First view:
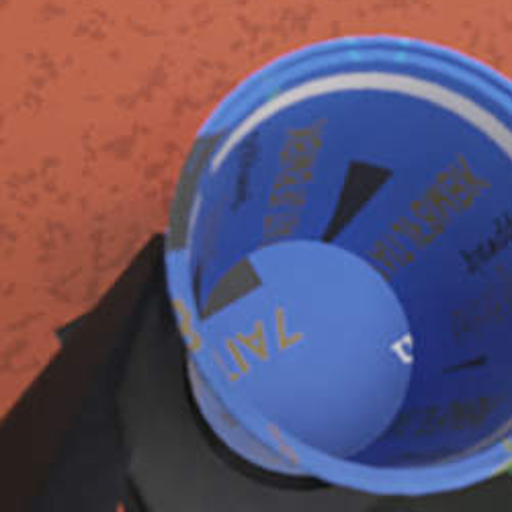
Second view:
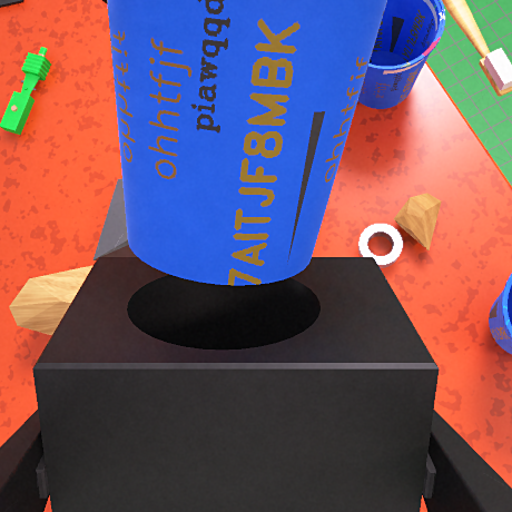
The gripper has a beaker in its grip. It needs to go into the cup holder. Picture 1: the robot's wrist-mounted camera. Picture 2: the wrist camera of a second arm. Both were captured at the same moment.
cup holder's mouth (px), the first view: [302, 363]
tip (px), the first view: [304, 349]
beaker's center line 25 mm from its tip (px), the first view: [333, 317]
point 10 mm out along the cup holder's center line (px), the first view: [305, 352]
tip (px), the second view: [220, 242]
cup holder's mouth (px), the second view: [224, 302]
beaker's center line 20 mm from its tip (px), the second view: [229, 152]
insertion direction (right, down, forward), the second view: [0.00, 0.93, 0.36]
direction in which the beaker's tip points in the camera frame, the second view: [-0.10, 0.90, 0.42]
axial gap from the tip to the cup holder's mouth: 14 mm
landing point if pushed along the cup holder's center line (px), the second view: [221, 302]
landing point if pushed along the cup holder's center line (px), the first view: [299, 366]

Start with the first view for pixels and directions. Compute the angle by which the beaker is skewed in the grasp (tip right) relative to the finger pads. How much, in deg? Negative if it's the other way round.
-14

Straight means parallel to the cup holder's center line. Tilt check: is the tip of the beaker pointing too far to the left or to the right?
left

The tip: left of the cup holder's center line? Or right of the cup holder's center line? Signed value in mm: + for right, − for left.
0

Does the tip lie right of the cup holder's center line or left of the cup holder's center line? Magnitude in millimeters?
0 mm

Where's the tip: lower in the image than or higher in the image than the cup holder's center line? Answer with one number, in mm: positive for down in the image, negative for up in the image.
0

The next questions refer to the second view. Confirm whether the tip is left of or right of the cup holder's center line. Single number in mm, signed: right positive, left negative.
-1

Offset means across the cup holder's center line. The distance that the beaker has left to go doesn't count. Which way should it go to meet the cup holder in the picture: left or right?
Right

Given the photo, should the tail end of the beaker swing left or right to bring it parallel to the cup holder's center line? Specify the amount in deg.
6 degrees left

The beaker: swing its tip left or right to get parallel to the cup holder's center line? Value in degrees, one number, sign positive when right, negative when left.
6
